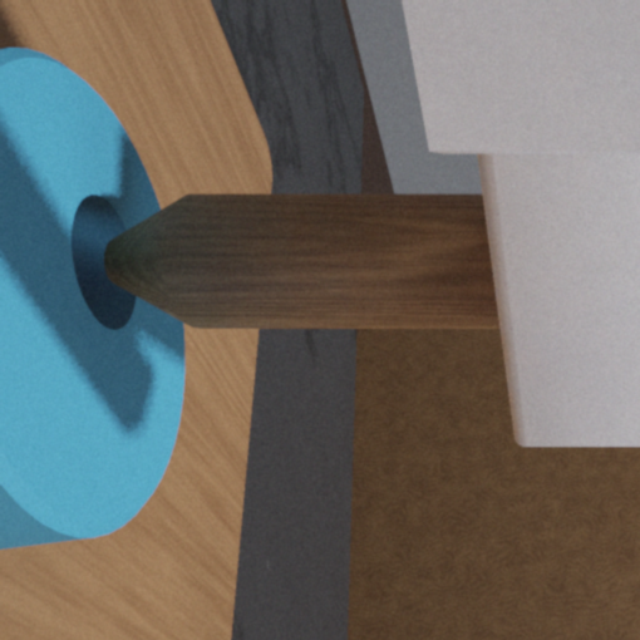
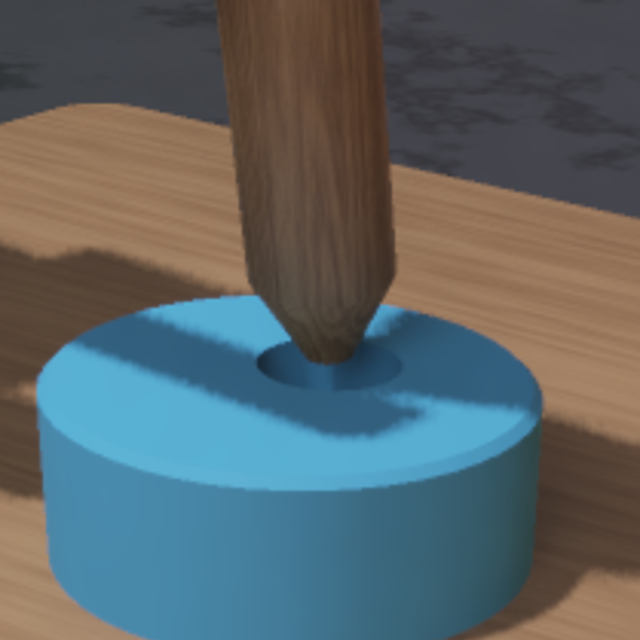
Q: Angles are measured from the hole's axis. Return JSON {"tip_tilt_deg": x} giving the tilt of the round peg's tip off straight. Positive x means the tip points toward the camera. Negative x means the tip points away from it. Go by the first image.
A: {"tip_tilt_deg": -5.9}
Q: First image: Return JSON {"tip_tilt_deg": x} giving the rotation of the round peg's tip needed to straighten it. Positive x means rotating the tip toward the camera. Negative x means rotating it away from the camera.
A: {"tip_tilt_deg": 5.9}
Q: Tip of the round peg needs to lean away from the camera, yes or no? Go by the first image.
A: No
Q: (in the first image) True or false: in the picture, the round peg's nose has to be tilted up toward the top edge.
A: False
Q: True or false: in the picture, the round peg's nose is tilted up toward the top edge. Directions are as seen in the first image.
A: True
